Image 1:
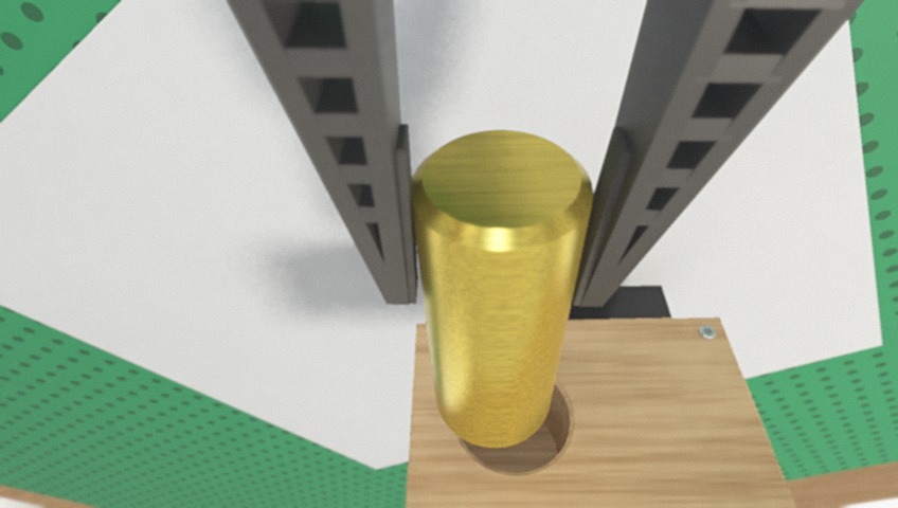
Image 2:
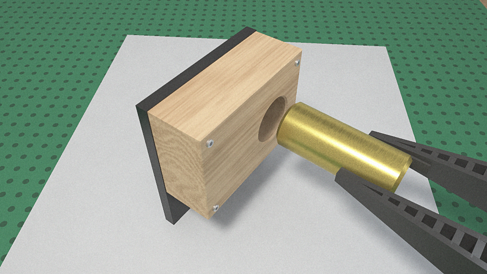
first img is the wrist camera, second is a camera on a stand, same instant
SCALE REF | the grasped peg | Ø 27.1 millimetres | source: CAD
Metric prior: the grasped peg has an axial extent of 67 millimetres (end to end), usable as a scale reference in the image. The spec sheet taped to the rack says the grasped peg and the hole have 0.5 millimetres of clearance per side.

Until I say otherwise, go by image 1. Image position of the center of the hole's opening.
(512, 412)
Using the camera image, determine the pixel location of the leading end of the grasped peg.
(492, 395)
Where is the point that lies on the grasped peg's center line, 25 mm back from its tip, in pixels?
(494, 336)
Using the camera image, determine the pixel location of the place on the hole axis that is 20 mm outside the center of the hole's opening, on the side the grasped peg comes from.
(517, 374)
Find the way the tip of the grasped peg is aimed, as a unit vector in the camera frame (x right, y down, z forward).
[0.04, 0.69, 0.73]
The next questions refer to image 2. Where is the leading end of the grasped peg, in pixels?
(287, 122)
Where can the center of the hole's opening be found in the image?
(273, 120)
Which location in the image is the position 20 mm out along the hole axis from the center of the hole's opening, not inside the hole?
(304, 135)
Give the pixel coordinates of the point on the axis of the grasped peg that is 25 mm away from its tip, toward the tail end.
(326, 142)
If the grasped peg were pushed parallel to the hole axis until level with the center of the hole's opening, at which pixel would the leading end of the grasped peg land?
(278, 117)
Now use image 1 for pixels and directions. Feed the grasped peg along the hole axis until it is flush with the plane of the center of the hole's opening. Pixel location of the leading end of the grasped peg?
(492, 407)
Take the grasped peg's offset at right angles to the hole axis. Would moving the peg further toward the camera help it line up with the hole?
Yes
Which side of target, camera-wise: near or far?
Far.
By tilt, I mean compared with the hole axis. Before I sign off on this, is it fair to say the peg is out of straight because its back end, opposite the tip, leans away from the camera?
Yes
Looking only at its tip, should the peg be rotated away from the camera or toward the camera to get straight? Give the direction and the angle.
Away from the camera, 2°
